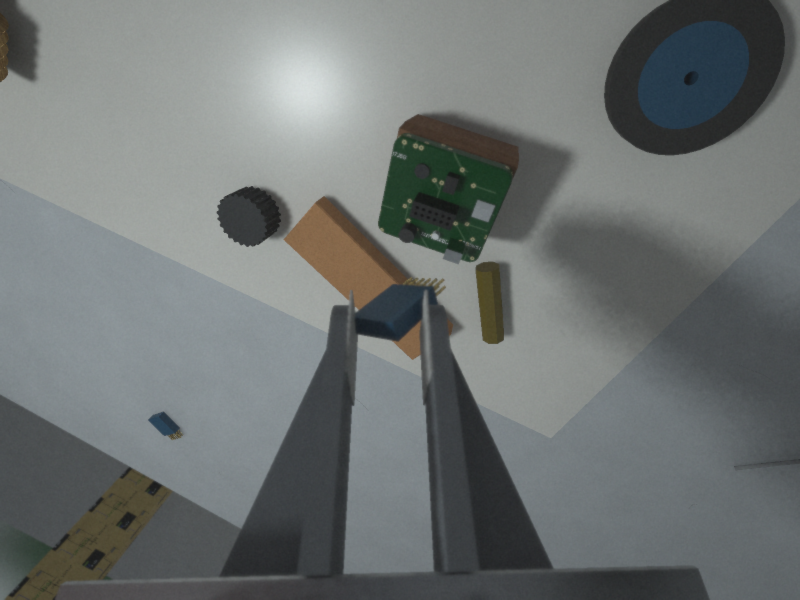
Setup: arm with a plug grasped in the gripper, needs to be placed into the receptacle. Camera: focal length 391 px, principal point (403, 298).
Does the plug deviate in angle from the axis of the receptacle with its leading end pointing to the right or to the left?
right
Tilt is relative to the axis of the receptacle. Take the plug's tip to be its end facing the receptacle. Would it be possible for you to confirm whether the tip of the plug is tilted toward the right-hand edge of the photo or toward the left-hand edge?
It is tilted toward the right-hand edge.
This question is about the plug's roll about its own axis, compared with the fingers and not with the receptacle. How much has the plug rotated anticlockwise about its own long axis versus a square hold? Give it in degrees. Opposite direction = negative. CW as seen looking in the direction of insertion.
+20.2
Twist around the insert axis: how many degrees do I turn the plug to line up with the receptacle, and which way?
33.0°, clockwise
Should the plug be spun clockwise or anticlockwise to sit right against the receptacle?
clockwise
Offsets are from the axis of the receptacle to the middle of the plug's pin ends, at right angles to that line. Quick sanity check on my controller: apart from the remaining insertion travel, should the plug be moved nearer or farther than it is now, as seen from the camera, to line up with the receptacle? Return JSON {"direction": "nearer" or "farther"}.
{"direction": "nearer"}
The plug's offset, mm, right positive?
7.4 mm
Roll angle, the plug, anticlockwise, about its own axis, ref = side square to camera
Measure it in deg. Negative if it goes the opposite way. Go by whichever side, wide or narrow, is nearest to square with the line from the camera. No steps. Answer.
-33.9
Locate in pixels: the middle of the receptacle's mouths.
(432, 216)
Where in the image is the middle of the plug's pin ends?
(427, 282)
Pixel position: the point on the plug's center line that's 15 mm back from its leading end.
(401, 305)
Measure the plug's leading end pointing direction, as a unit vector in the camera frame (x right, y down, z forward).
[0.58, -0.48, 0.66]
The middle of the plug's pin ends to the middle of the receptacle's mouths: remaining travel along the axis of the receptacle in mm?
32.0 mm
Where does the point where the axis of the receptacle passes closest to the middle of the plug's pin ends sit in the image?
(411, 262)
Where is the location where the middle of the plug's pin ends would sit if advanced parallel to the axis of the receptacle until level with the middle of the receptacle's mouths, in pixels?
(445, 234)
